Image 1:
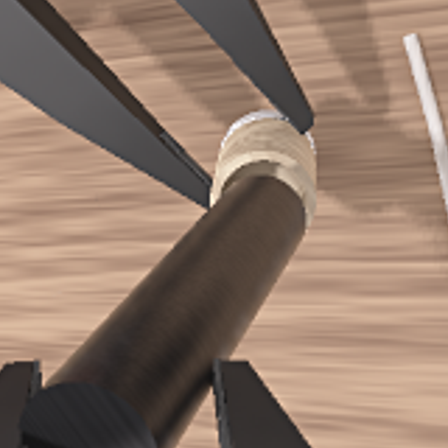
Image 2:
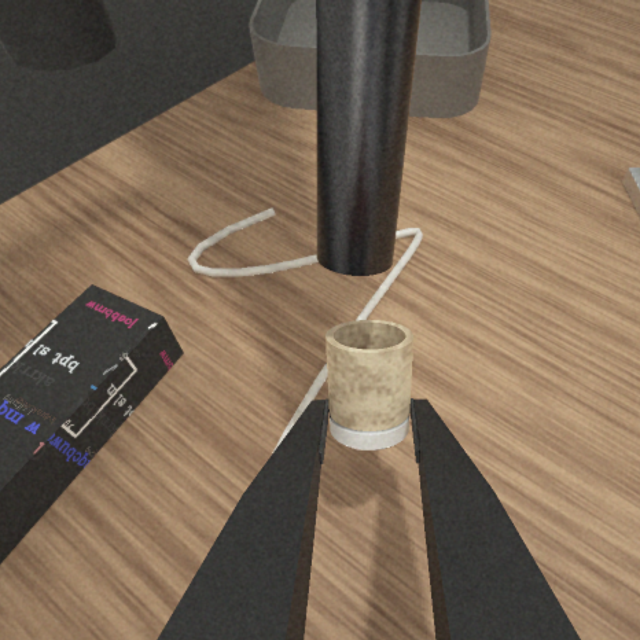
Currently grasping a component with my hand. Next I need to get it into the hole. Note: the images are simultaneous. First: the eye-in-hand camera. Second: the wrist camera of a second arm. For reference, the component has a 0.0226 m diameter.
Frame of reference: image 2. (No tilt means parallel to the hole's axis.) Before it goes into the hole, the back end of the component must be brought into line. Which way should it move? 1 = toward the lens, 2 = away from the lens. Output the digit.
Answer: 2

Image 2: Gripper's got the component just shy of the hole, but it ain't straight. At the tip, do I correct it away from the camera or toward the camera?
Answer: Toward

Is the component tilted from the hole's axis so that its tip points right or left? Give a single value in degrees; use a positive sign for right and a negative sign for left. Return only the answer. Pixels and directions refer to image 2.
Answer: -4

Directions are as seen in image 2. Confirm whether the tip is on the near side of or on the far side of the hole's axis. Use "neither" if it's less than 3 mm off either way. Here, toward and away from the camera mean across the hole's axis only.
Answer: near side

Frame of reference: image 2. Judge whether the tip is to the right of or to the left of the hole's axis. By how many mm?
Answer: 4.3 mm left

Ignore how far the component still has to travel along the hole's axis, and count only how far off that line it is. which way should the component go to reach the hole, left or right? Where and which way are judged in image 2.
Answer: right
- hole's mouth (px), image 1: (262, 202)
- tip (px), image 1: (261, 219)
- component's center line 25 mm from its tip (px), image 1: (236, 252)
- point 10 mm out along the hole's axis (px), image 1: (261, 216)
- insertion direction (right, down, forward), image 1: [0.14, -0.54, 0.83]
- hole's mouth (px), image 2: (369, 335)
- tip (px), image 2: (355, 258)
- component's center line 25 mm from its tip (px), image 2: (360, 167)
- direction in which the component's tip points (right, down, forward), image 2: [-0.09, 0.74, 0.67]
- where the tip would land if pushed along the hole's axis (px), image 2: (356, 339)
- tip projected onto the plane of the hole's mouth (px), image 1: (265, 182)
